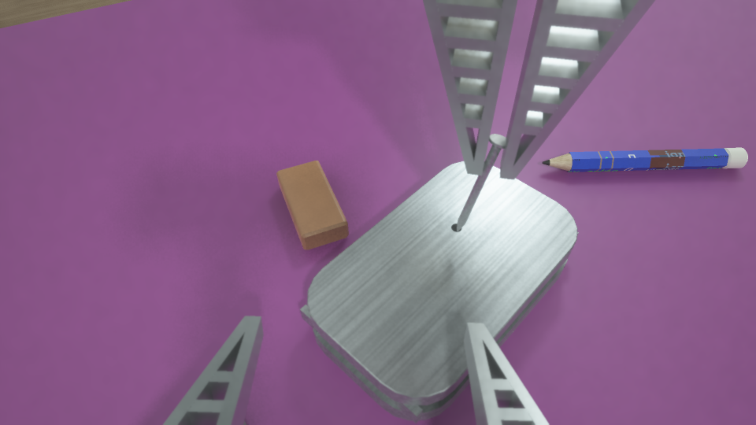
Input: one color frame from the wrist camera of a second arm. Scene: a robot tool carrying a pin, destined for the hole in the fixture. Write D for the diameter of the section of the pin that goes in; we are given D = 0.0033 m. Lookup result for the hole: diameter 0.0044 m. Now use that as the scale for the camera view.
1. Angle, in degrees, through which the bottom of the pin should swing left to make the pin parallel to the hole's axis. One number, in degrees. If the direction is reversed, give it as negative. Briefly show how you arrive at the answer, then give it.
Bottom at [457, 231]
30 mm back along its center line: [486, 169]
If it were straight, that would be at [466, 176]
The difference has a component of 18.6 px right
At about 2.94 px/mm, that's 18.6 / 2.94 = 6.3 mm
Its tail end leans asin(6.3 / 30) = 12° that way, so its bottom points left
Answer: -12

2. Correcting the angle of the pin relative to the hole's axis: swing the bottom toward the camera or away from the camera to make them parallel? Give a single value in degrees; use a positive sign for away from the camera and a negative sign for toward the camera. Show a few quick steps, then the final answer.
Bottom at [457, 231]
30 mm back along its center line: [486, 169]
If it were straight, that would be at [466, 176]
The difference has a component of 12.6 px away from the camera
At about 2.02 px/mm, that's 12.6 / 2.02 = 6.2 mm
Its tail end leans asin(6.2 / 30) = 12° that way, so its bottom points toward the camera
Answer: +12

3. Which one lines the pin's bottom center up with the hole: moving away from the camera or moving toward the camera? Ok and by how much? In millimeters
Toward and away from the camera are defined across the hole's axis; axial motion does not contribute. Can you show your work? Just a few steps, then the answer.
Bottom at [457, 231], hole at [456, 227]
Gap along the axis ≈ 7.6 mm
Pushed straight in, it lands at [455, 243]
Its miss has a component of 15.5 px toward the camera
Scale that way ≈ 1.94 px/mm
Offset = 15.5 / 1.94 = 8.0 mm
Answer: 8.0 mm away
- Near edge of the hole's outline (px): [455, 231]
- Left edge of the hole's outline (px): [451, 226]
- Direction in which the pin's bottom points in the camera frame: [-0.24, 0.74, 0.63]
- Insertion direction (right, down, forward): [0.01, 0.65, 0.76]
